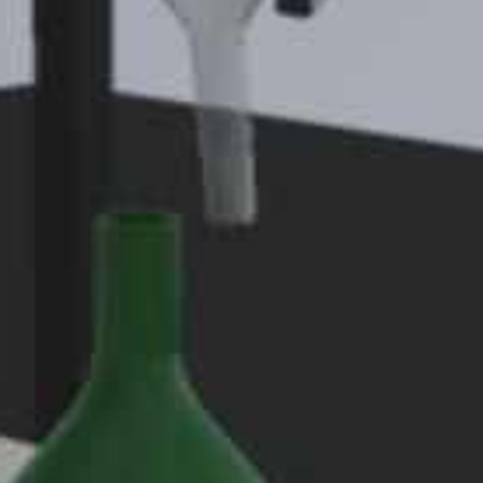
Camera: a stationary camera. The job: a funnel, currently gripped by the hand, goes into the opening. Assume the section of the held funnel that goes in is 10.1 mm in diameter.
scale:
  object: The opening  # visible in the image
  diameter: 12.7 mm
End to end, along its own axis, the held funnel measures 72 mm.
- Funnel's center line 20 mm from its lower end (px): (223, 114)
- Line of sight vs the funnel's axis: 88°
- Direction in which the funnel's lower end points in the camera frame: [0.07, 0.99, 0.08]
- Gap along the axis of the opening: 1 mm
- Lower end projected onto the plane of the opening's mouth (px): (232, 227)
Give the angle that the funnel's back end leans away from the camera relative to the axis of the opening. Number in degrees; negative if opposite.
10
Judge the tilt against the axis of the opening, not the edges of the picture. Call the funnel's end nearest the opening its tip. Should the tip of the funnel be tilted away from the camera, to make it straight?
Yes
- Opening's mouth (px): (138, 218)
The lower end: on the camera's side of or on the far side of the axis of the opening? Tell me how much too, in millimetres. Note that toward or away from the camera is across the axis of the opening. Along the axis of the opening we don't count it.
Unclear from this view: somewhere between 17 mm to the camera's side and 3 mm to the camera's side. I'd look again from closer, or from another side.
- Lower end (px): (232, 222)
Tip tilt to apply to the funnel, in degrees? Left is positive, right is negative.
+5°
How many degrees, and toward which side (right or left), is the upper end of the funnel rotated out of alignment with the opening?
5° to the left
